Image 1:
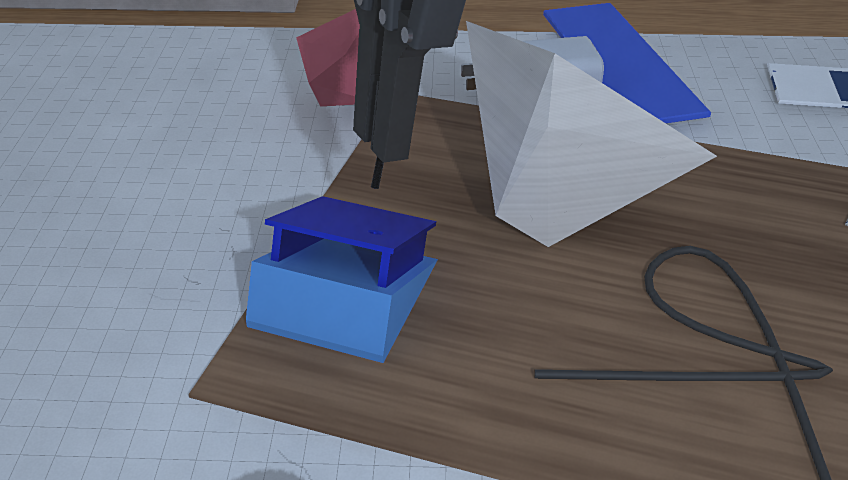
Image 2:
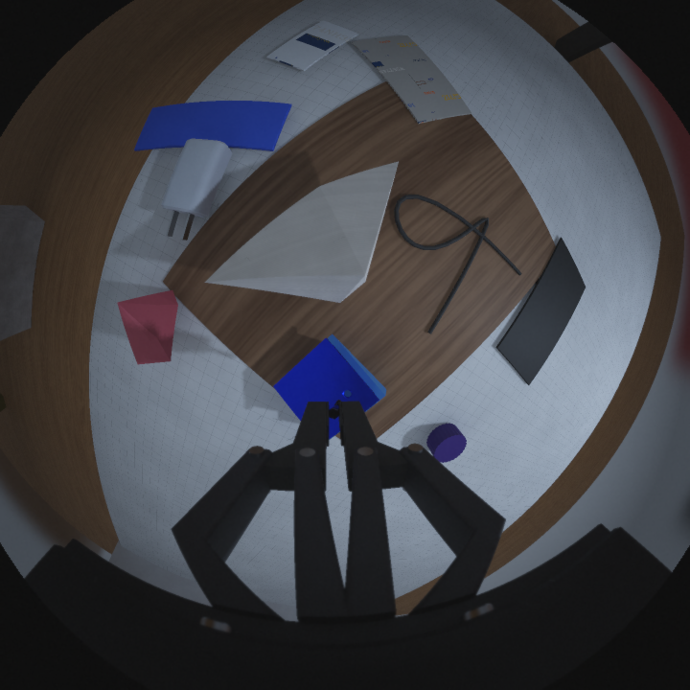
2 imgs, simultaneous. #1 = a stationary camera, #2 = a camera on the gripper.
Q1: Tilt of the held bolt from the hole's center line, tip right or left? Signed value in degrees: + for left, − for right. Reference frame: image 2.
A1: 6.6
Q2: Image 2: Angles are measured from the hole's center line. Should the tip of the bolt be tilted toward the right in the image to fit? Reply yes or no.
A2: yes
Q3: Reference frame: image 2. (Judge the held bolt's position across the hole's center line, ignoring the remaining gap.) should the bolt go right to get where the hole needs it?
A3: yes
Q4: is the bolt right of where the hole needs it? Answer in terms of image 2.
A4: no
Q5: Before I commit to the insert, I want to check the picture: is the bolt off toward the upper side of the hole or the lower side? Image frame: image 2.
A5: It's off toward the lower side in the picture.
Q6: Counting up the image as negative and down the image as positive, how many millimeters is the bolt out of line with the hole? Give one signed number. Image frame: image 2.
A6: +2 mm
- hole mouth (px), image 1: (375, 232)
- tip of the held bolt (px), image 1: (374, 187)
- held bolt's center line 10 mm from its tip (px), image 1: (380, 160)
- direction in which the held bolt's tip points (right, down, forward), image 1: [-0.21, 0.91, 0.35]
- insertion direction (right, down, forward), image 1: [-0.14, 0.95, 0.26]
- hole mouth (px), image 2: (347, 393)
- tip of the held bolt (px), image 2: (339, 402)
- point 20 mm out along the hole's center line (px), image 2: (340, 400)
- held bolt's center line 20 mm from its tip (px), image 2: (334, 411)
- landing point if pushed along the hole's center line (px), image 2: (344, 396)
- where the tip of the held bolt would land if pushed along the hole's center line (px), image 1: (368, 230)
